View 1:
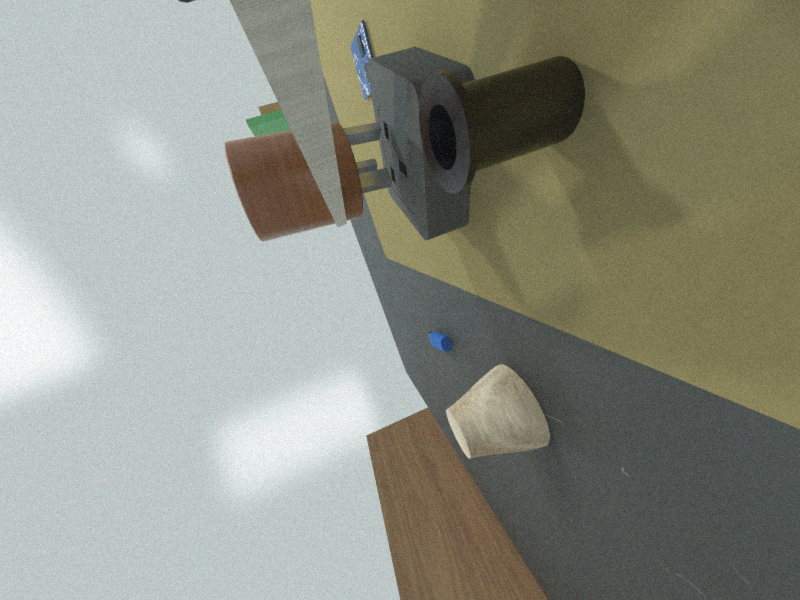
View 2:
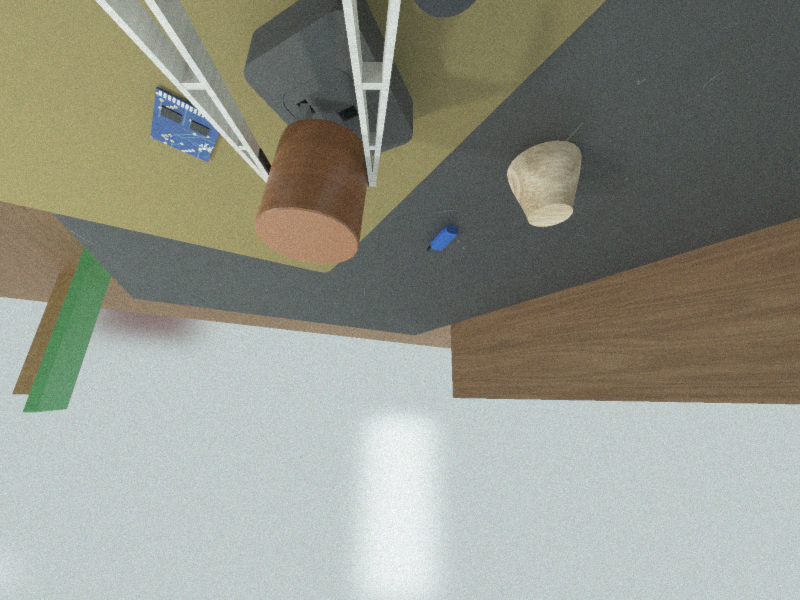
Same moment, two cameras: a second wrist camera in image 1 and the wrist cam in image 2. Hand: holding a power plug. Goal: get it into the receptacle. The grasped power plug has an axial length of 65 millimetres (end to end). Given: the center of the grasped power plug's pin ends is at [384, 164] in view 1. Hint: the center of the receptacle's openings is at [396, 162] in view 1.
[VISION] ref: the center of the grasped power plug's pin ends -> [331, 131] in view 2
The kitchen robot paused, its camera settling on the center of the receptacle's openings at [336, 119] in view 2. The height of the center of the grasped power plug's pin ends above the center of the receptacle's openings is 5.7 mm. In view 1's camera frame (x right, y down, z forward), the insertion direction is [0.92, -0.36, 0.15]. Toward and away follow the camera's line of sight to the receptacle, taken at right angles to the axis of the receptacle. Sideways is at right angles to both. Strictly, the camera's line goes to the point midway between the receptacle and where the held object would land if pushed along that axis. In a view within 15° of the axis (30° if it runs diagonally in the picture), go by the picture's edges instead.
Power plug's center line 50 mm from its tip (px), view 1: [280, 187]
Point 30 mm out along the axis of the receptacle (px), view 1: [337, 181]
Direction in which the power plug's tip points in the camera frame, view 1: [0.93, -0.30, 0.22]
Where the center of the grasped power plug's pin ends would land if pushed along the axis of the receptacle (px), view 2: [332, 122]
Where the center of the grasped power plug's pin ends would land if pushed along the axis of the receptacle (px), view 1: [394, 161]
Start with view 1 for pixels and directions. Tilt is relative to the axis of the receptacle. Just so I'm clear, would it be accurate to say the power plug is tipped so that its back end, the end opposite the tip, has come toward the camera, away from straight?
Yes
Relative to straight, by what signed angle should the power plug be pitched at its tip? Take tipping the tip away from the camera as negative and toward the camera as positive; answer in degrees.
+2°
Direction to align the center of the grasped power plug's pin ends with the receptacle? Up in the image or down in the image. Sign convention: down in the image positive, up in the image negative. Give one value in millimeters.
0.6
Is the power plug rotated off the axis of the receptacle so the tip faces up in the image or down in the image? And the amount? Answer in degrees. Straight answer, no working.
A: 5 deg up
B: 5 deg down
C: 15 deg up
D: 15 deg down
B
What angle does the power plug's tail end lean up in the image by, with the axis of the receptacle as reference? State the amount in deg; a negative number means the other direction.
5
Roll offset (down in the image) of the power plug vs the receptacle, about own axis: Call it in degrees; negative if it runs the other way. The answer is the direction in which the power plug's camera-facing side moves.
26
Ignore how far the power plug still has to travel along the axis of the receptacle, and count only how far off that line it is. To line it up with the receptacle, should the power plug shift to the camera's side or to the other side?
the camera's side
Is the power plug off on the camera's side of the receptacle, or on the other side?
the other side
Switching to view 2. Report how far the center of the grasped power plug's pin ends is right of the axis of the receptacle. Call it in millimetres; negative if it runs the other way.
-1.7
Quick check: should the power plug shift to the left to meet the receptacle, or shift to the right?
It should shift to the right.
